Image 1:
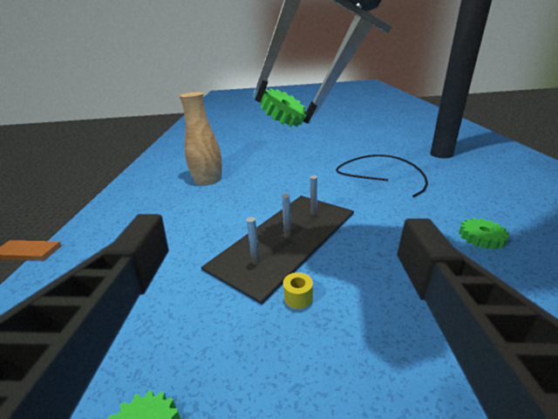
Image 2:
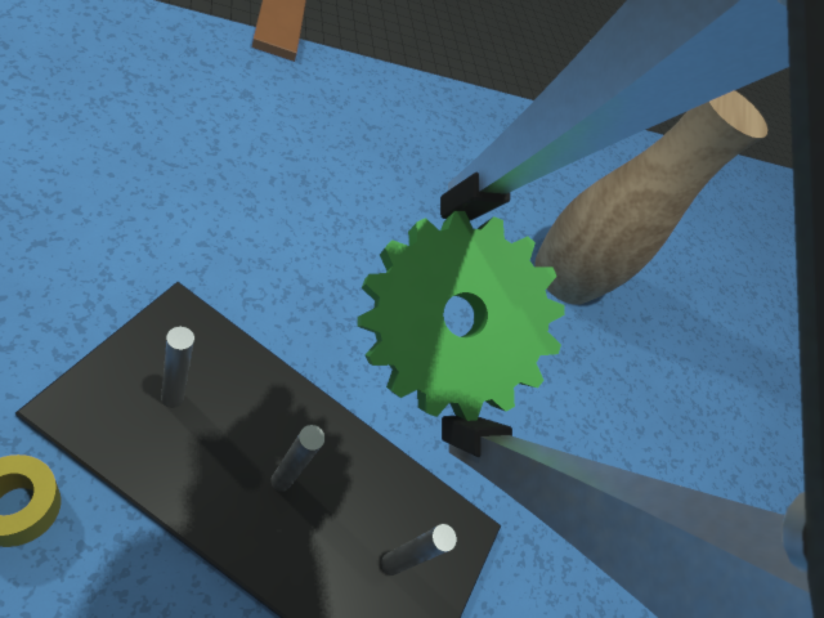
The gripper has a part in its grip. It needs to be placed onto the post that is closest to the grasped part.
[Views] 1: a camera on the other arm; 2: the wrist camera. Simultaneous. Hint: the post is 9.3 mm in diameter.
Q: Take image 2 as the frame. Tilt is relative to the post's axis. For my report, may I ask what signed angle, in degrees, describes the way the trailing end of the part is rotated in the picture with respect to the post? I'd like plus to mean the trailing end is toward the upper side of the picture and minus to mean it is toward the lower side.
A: -30°
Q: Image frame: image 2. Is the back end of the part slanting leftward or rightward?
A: It slants leftward.
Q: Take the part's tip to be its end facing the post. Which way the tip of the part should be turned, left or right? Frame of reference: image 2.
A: It should be turned to the left.
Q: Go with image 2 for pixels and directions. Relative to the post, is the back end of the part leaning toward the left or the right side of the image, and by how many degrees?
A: Toward the left side, 9 degrees
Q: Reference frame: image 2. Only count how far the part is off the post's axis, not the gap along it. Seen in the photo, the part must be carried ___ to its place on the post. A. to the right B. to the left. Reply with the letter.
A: B
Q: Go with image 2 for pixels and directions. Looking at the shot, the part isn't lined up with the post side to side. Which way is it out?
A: Right
